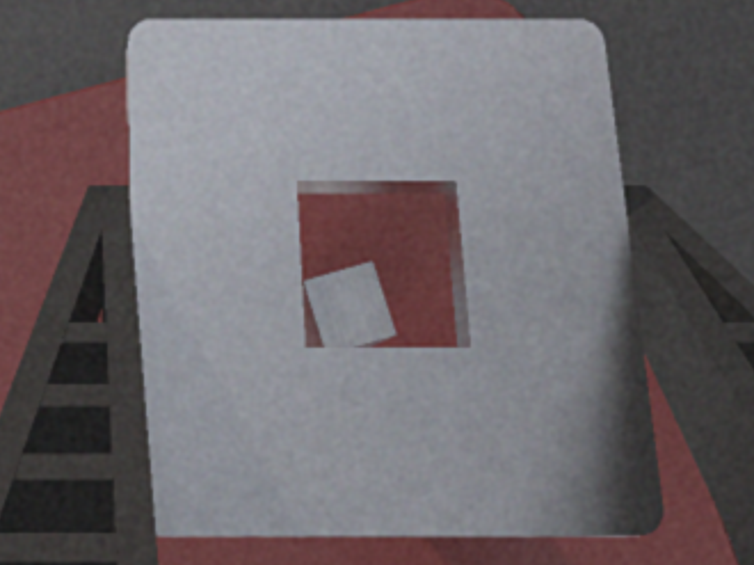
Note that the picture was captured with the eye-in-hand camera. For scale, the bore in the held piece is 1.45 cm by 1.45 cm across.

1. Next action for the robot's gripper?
Roll the held piece 15 deg counterclockwise, as seen from its rear end. Then slide it straight on.
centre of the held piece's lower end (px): (372, 272)
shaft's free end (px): (349, 307)
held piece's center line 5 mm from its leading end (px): (380, 264)
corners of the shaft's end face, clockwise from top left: (303, 281), (372, 261), (396, 334), (326, 355)
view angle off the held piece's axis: 13 deg
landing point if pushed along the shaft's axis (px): (350, 287)
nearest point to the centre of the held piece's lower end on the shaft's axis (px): (371, 294)
